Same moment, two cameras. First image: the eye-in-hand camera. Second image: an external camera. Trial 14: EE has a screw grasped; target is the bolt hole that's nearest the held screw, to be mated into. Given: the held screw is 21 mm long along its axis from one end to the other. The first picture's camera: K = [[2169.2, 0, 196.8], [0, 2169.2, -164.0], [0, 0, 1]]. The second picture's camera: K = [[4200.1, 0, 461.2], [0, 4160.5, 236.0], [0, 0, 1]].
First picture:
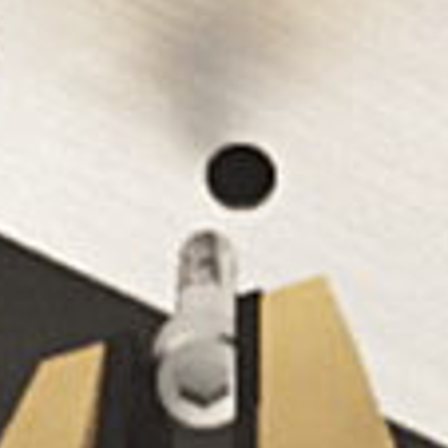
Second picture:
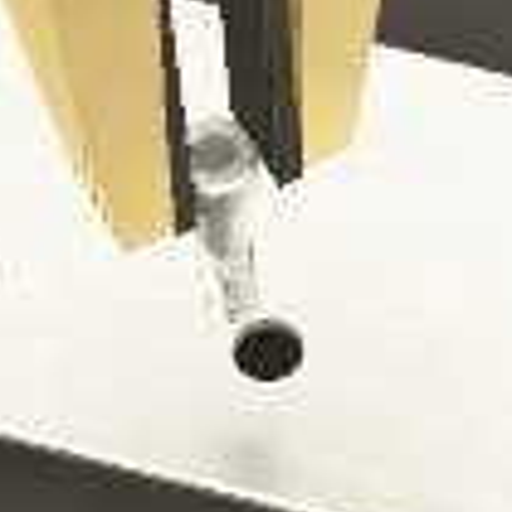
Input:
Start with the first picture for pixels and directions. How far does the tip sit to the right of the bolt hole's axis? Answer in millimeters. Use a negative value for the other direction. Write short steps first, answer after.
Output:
Tip at (207, 254), bolt hole at (241, 177)
Gap along the axis ≈ 10.8 mm
Pushed straight in, it lands at (208, 198)
Its miss has a component of 32.9 px to the left
Scale that way ≈ 13.7 px/mm
Offset = 32.9 / 13.7 = 2.4 mm
Answer: -2.4
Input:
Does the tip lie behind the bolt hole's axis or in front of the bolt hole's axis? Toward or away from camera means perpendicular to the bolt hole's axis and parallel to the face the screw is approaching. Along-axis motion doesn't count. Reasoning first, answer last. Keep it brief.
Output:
The first picture: tip at (207, 254), bolt hole at (241, 177)
The second picture: tip at (231, 304), bolt hole at (268, 350)
Let g be the gap along the axis, d the offset away from the first picture's camera, and s the offset to the right in the first picture
s ≈ -2.4 mm
In the first picture it looks 5.1 mm out along the axis: 0.34 g + 0.94 d + 0.02 s = 5.1
In the second picture it looks 3.6 mm out along the axis: 0.48 g - 0.88 d + 0.07 s = 3.6
Solving: g = 10.8 mm, d = 1.6 mm
Answer: Behind
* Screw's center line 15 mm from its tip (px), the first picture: (204, 342)
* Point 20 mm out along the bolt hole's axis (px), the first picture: (243, 285)
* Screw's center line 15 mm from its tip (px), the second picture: (218, 197)
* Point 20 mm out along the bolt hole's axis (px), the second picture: (254, 216)
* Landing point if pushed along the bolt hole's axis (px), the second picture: (239, 373)
